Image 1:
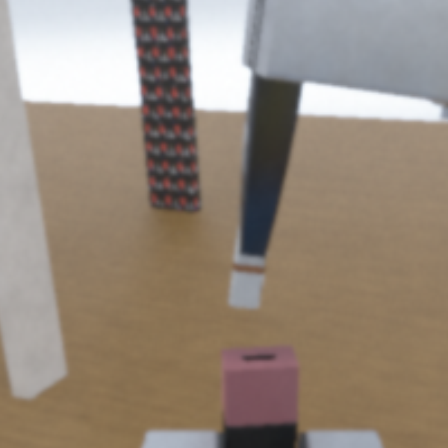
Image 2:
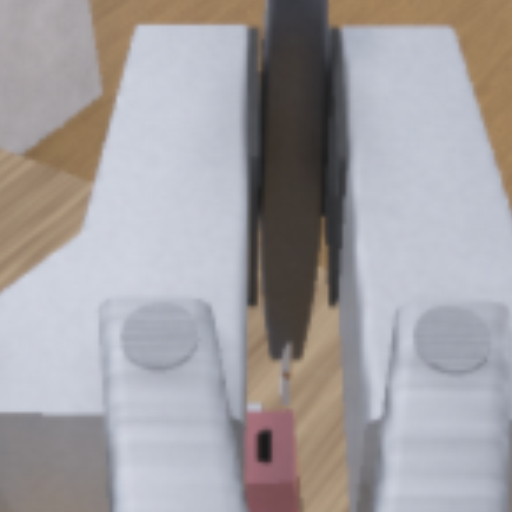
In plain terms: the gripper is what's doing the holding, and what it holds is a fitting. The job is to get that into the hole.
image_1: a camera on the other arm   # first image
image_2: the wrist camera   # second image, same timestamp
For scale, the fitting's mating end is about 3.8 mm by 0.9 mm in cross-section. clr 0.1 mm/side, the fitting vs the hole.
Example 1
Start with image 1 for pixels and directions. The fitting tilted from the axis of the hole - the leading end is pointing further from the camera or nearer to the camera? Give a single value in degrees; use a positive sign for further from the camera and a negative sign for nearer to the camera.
-6

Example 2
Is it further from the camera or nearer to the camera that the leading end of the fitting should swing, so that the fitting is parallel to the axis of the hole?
further

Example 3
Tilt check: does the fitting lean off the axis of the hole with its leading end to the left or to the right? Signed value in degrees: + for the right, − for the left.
-8

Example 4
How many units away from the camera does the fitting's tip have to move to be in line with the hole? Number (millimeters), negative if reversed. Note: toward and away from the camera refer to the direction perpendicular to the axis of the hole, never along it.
-2.2

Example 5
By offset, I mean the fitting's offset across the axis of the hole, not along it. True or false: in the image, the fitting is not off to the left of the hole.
False
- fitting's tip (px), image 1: (244, 306)
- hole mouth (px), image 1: (259, 357)
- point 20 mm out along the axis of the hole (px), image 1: (258, 192)
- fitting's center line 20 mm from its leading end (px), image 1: (268, 133)
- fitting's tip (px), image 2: (284, 389)
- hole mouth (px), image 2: (263, 445)
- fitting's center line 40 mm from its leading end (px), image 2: (294, 76)
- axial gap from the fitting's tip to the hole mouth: 5.7 mm
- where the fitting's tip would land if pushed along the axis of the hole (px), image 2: (288, 432)
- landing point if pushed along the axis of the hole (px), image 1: (244, 349)

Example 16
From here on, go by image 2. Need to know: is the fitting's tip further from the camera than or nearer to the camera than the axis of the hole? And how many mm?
further, 1.4 mm
